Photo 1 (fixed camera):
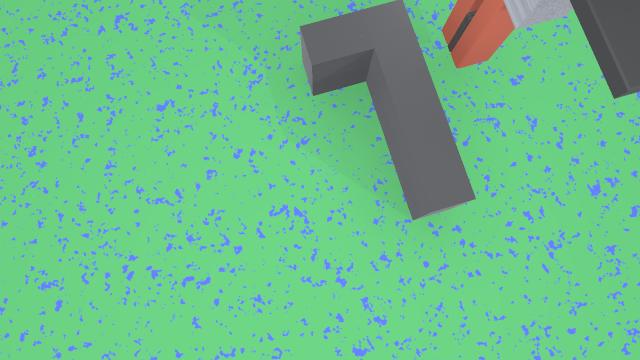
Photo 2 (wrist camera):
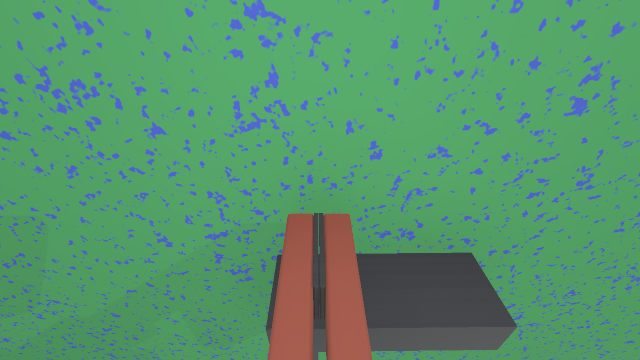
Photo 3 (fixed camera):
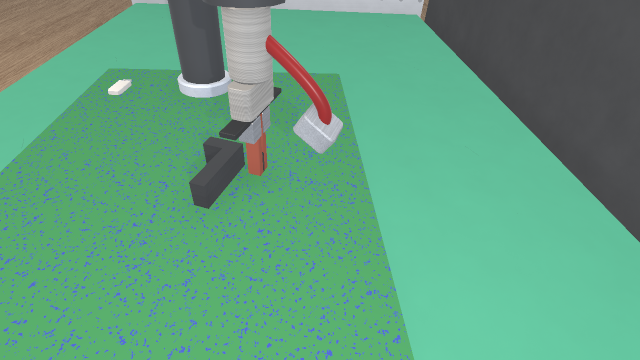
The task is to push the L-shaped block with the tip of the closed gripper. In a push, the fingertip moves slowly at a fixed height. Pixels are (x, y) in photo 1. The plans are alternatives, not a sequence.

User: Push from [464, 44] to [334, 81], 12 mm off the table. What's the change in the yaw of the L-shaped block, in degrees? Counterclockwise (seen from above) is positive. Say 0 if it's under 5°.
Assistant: 42

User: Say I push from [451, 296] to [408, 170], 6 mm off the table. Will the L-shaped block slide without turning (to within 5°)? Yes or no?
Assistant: Yes
